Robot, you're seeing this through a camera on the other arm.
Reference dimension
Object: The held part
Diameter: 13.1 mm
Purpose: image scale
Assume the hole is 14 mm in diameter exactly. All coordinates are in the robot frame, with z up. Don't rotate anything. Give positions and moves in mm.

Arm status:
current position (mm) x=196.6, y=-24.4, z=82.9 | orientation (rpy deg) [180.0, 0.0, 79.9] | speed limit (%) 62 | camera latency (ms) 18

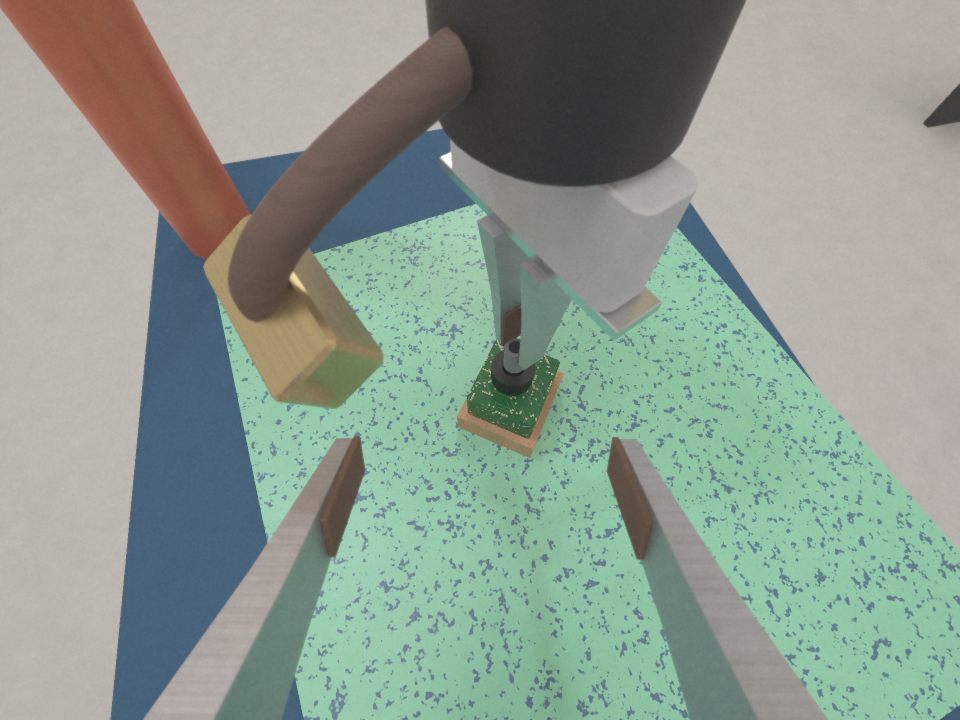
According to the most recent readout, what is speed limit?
62%
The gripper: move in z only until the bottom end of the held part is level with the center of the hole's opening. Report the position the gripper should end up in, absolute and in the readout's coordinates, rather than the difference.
x=196.6, y=-24.4, z=72.8
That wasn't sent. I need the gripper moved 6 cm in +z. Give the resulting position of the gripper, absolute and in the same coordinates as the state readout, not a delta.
x=196.6, y=-24.4, z=142.9
